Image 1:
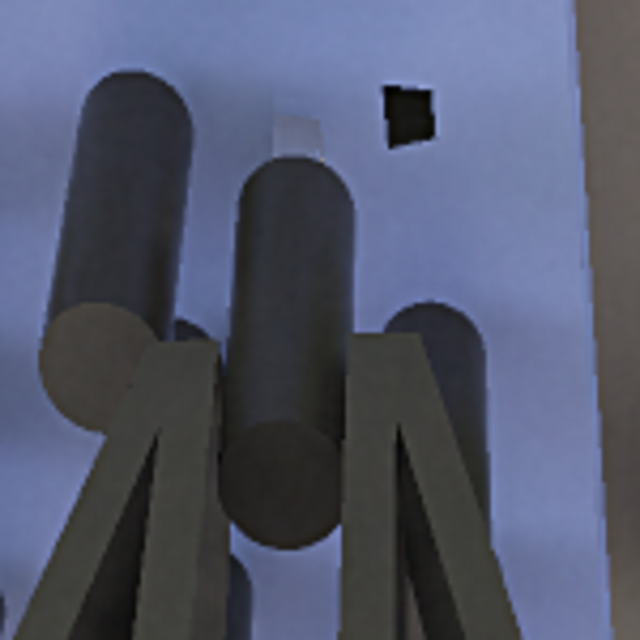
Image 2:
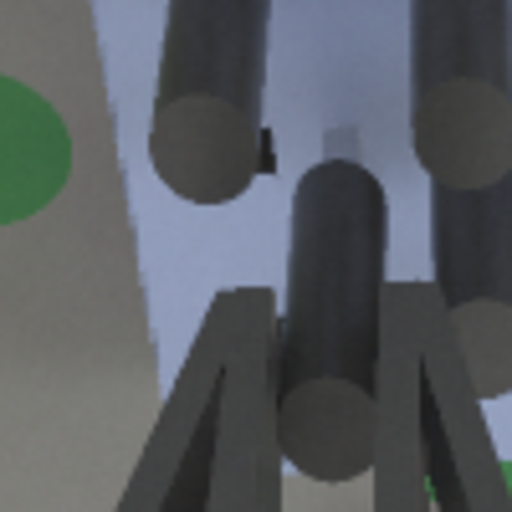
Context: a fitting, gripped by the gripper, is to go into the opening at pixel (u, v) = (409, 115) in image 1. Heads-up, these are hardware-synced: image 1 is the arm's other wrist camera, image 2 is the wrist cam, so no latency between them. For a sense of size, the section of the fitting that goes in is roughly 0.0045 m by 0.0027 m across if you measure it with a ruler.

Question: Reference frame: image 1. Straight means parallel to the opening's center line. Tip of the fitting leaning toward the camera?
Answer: Yes

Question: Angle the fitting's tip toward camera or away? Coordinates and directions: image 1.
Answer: away

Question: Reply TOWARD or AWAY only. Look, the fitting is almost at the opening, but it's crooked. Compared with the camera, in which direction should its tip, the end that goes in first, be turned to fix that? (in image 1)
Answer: AWAY

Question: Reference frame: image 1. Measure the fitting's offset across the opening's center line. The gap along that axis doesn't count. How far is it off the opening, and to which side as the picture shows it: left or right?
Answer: 6.6 mm to the left

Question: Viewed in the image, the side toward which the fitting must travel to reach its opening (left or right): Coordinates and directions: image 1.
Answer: Right

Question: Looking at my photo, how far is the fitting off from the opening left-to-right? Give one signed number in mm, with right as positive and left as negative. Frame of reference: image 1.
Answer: -6.6 mm

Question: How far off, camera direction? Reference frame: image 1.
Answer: 1.5 mm too far from the camera.
